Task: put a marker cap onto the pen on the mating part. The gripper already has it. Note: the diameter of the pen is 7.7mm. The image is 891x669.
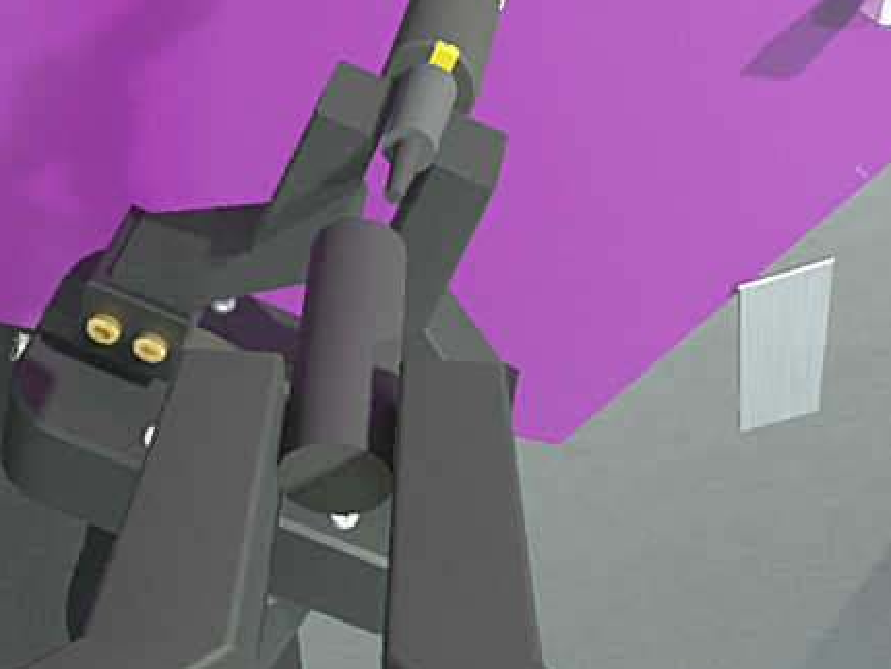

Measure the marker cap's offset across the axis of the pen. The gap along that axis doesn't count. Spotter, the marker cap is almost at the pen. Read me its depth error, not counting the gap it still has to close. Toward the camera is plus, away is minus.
+6 mm
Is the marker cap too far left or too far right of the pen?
left
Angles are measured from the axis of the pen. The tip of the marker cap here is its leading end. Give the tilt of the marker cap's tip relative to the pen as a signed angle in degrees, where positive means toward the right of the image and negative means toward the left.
-8°
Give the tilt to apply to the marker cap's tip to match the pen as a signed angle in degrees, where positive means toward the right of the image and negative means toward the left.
+8°
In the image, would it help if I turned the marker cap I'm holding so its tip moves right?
Yes
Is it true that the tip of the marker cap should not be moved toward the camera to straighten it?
No
